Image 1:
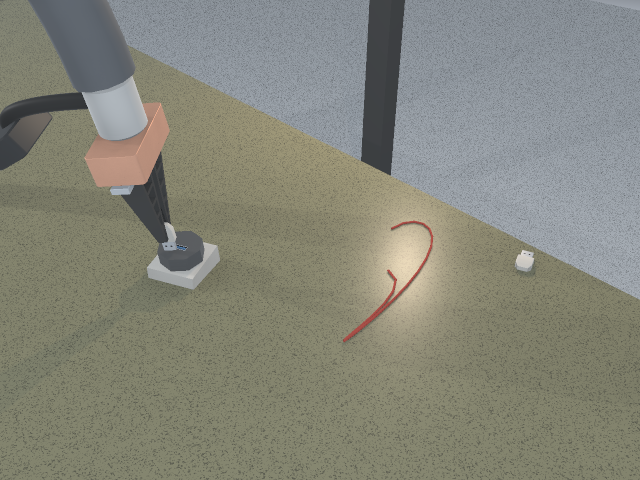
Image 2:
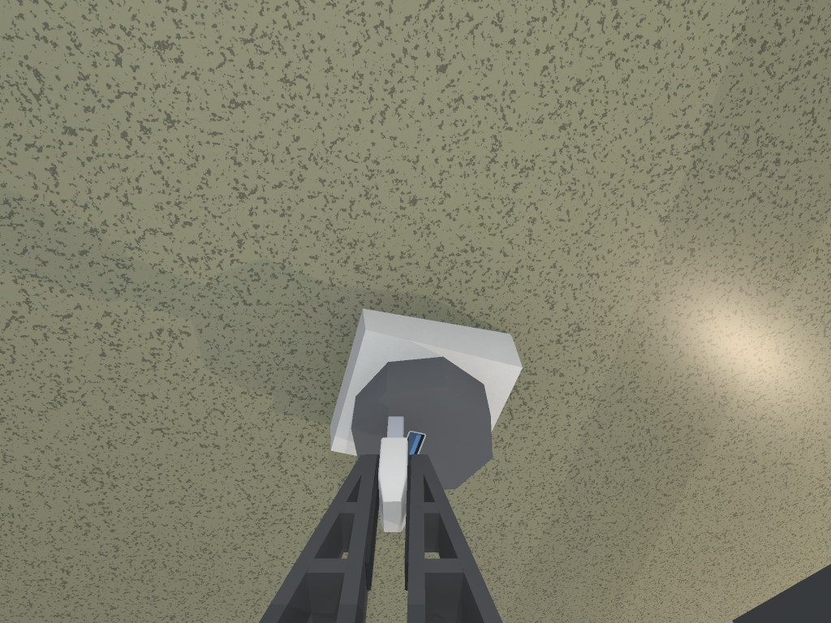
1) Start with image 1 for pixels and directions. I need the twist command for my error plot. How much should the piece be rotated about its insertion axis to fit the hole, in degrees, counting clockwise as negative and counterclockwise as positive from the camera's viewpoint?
-17°
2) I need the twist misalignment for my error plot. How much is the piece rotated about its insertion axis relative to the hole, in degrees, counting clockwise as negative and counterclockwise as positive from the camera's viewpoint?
17°
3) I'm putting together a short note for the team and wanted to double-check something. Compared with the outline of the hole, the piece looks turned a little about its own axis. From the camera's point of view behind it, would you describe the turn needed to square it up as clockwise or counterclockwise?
Clockwise
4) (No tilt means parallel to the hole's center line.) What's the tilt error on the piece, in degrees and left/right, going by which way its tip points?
3° right
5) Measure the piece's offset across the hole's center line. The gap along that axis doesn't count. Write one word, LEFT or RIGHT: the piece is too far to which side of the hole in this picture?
LEFT
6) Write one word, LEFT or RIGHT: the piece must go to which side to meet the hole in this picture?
RIGHT
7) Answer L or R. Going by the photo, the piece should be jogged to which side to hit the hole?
R
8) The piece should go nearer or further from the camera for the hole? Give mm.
Further, 1.1 mm.
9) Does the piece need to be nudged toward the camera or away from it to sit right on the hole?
Away from it
